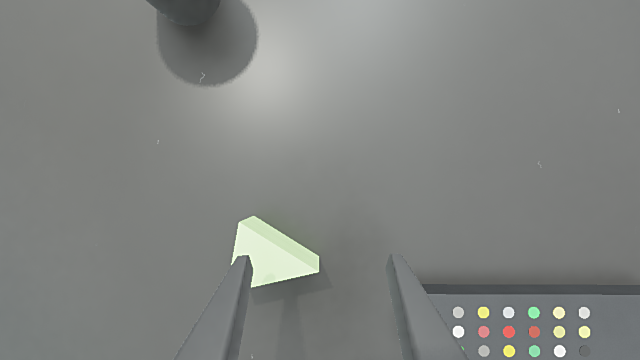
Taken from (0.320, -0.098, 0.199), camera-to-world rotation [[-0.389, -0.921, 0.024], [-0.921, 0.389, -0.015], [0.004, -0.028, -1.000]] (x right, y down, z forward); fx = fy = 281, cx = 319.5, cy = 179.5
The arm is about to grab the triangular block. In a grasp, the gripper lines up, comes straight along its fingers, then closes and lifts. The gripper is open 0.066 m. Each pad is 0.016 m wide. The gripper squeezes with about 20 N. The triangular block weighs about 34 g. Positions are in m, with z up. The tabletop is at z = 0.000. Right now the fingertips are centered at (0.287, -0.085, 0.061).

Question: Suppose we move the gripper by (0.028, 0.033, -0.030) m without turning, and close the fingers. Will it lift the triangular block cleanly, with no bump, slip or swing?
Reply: No.

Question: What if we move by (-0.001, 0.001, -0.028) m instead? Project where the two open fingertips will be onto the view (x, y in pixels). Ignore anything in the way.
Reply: (262, 251) and (375, 250)

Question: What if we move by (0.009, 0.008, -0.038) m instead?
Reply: (249, 237) and (355, 236)

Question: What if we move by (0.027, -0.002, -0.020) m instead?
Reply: (243, 206) and (361, 204)

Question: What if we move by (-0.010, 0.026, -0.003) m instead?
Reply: (212, 299) and (345, 298)

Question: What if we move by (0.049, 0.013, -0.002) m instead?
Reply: (190, 180) and (324, 179)

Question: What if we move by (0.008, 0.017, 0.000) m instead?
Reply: (211, 261) and (347, 259)

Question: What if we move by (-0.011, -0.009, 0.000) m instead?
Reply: (277, 276) and (413, 274)

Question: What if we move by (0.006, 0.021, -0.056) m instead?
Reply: (238, 244) and (335, 243)
